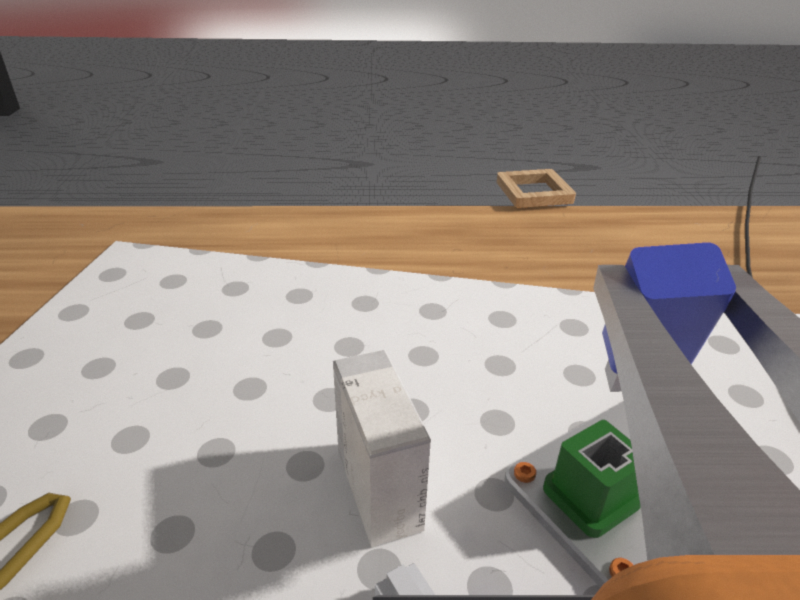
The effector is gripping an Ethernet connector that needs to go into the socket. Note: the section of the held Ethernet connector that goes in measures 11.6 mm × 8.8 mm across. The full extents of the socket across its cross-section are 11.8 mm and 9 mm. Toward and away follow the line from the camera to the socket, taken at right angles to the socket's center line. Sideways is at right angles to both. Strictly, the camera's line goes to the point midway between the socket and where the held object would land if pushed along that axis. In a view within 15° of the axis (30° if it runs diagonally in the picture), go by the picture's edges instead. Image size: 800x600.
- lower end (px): (630, 379)
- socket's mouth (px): (606, 451)
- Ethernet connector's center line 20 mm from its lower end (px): (649, 338)
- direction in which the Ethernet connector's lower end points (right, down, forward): [0.09, 0.58, 0.81]
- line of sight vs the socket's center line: 44.2°
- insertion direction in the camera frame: [-0.02, 0.81, 0.58]
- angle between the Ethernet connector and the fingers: 69.4°
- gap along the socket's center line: 26.1 mm
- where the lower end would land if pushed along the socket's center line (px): (607, 448)
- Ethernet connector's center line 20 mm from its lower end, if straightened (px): (651, 316)

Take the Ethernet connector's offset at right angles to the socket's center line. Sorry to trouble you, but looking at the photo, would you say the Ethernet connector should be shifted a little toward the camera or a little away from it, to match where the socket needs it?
toward

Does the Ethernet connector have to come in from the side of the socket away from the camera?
Yes

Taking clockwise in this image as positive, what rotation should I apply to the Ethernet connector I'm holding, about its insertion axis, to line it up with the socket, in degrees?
-32.9°

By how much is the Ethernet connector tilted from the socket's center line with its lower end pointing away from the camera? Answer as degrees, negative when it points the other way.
19.8

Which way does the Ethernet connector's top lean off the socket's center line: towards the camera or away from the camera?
towards
